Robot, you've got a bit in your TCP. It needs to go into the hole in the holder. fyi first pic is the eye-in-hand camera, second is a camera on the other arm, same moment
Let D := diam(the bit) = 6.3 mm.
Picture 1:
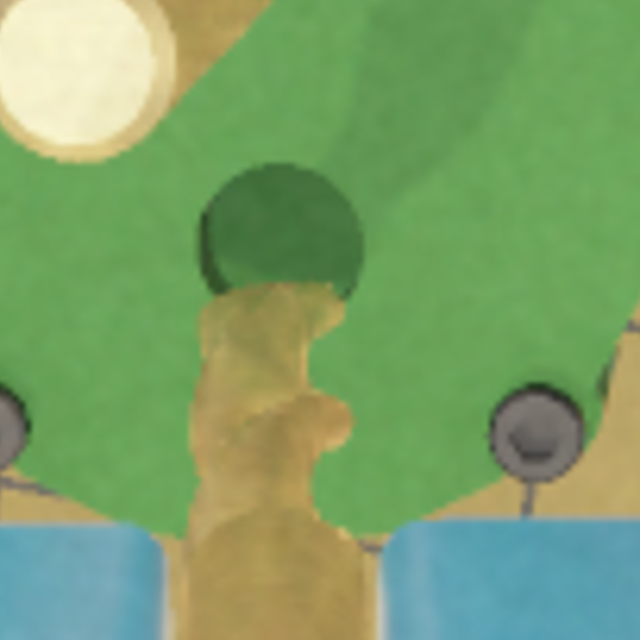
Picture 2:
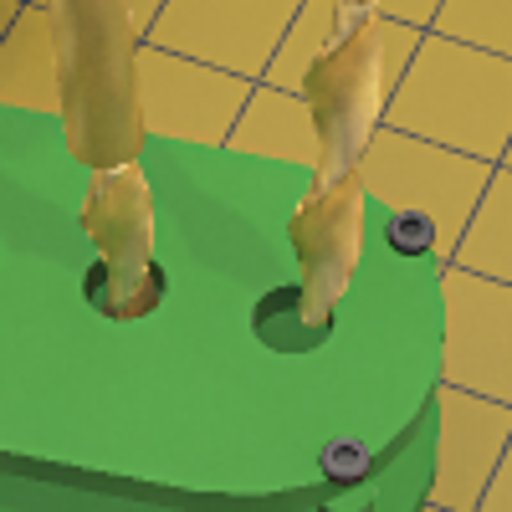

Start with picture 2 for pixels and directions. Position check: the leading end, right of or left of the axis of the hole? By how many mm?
2 mm right
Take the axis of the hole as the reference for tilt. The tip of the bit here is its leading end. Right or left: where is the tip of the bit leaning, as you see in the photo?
left
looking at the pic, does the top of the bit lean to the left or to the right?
right
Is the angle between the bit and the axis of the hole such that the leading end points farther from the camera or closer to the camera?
Closer
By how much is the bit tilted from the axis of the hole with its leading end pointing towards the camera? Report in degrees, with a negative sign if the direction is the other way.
6
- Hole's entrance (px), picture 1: (279, 247)
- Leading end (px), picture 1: (271, 315)
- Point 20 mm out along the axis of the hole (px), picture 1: (211, 348)
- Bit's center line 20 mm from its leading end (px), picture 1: (272, 459)
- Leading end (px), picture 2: (317, 300)
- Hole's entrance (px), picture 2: (292, 319)
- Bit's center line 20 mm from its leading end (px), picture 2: (338, 126)
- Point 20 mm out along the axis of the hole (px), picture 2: (287, 170)
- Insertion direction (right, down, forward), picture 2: [-0.02, 0.42, 0.91]
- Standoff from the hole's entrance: 3 mm
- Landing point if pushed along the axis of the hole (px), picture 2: (317, 324)
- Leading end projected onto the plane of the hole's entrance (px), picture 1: (281, 298)
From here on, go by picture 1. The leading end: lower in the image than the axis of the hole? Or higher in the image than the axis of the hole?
Lower
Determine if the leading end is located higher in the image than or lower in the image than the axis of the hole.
Lower
